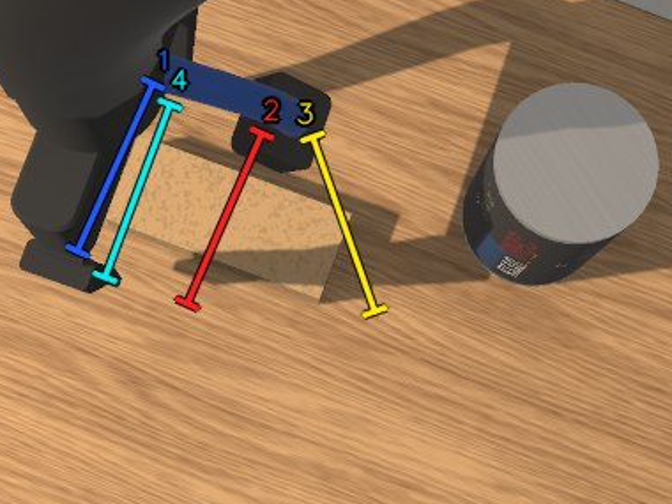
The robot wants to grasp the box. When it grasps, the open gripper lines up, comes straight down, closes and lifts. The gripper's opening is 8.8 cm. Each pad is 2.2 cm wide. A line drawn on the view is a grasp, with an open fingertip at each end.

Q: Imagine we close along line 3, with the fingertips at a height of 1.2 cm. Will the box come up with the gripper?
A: No.
